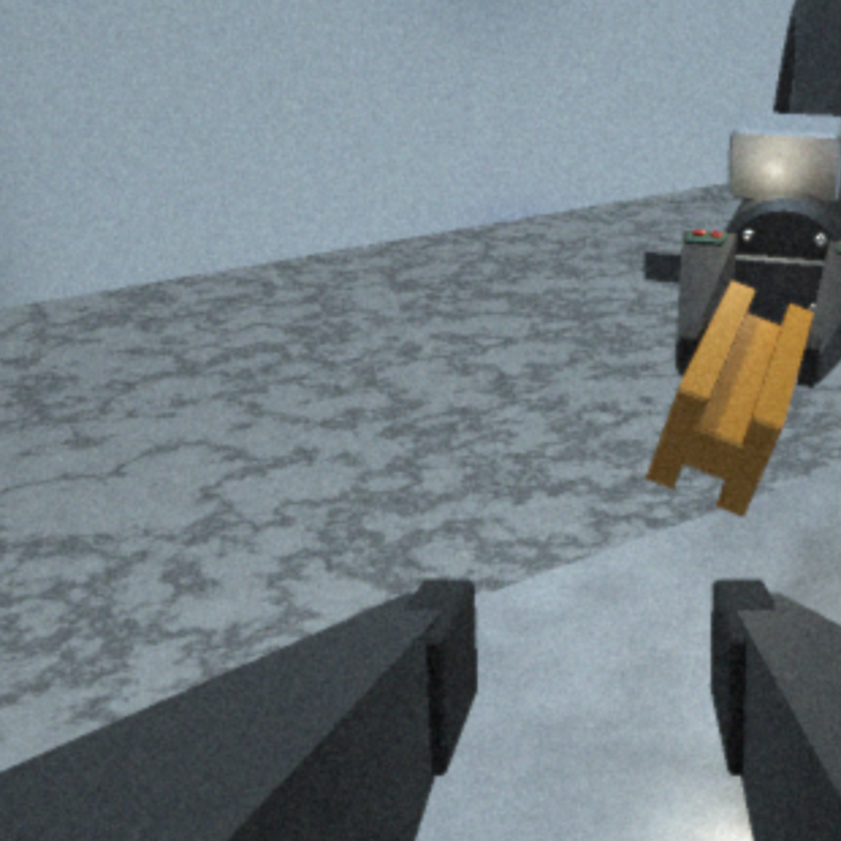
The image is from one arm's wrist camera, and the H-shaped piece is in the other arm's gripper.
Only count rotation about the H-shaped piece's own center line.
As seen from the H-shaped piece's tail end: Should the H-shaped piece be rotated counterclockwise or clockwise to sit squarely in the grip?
clockwise
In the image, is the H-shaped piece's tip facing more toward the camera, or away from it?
toward
